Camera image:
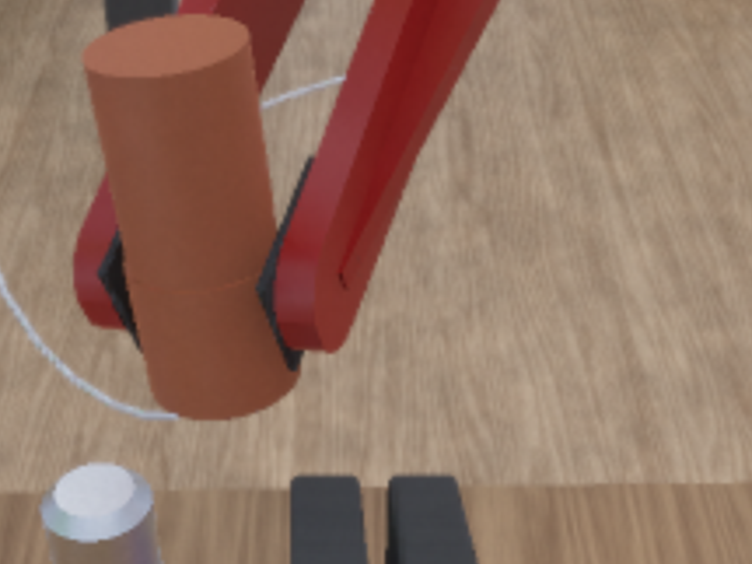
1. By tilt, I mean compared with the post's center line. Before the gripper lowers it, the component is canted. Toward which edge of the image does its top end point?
Left

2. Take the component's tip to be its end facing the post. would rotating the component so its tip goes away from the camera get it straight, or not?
yes

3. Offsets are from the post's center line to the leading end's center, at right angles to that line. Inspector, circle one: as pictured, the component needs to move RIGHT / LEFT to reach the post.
Left

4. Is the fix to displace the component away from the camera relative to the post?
No

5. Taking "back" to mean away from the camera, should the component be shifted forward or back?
forward
